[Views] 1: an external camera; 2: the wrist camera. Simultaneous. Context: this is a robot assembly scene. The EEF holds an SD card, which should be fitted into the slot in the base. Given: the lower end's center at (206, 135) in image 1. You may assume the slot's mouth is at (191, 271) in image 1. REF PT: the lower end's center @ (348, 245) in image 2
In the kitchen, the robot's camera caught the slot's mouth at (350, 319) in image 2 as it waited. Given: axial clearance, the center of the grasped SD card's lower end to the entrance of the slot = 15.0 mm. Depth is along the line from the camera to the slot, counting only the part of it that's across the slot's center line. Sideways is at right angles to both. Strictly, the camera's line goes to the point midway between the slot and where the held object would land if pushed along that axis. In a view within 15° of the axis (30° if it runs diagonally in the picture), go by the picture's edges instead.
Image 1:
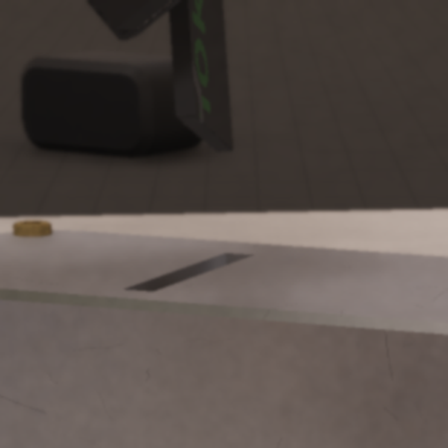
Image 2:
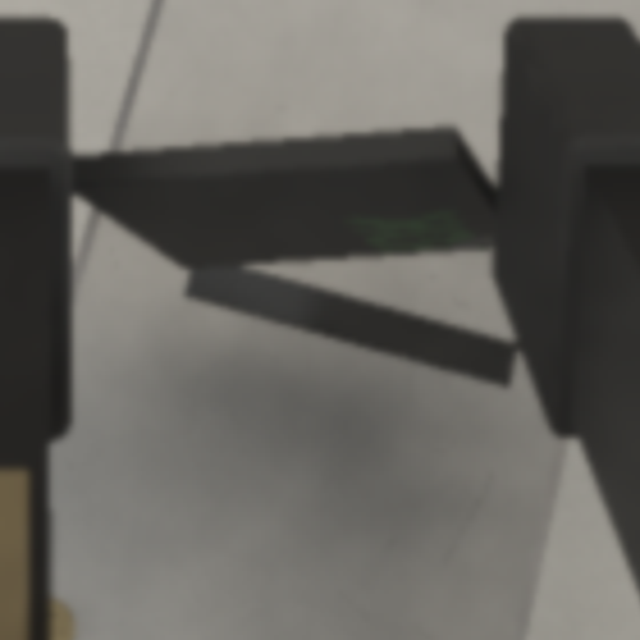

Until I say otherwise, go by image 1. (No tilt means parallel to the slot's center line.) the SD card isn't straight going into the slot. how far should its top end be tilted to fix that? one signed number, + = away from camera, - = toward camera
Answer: -16.6°
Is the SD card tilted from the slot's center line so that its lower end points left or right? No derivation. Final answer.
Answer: Right
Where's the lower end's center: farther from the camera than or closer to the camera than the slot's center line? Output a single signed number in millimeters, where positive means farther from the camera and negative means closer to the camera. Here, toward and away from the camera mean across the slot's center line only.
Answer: 1.3
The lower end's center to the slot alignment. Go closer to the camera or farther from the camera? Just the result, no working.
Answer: Closer
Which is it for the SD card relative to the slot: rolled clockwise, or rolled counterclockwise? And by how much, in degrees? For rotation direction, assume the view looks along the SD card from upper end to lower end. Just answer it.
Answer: Counterclockwise, 16.4°
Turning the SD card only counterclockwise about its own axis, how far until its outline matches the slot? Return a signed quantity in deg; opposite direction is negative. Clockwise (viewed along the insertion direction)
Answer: -16.4
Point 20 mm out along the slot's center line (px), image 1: (186, 91)
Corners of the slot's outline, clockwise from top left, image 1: (121, 289), (225, 252), (254, 254), (153, 291)
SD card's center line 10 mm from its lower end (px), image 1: (199, 45)
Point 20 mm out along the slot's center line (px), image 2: (380, 250)
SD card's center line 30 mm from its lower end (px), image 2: (263, 163)
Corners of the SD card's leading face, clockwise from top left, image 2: (182, 241), (517, 219), (519, 248), (183, 270)
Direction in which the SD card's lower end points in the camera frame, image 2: [0.26, 0.28, 0.92]
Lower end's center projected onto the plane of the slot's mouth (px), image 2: (327, 297)
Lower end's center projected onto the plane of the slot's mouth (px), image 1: (209, 269)
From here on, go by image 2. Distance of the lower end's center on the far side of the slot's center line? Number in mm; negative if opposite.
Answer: 0.9
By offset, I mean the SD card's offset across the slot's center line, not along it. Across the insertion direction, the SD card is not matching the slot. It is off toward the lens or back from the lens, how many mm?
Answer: Back from the lens, 0.9 mm.
